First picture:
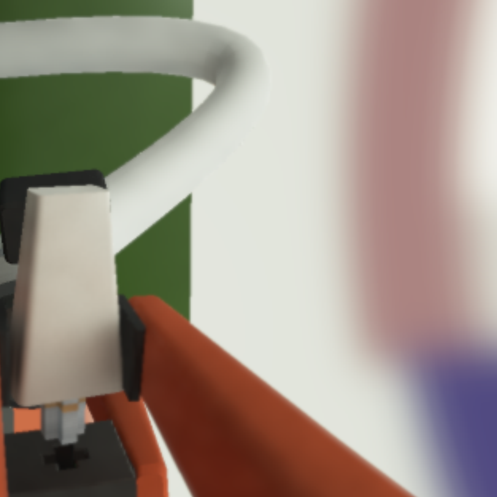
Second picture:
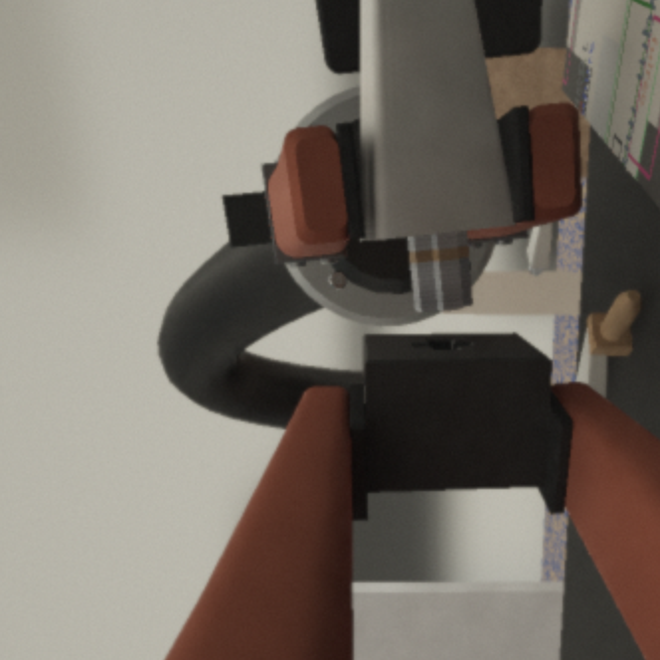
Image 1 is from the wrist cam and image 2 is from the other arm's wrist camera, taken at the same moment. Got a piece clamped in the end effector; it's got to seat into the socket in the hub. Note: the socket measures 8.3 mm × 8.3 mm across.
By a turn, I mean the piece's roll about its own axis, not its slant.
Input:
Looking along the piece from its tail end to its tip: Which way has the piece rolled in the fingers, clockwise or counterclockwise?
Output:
Counterclockwise
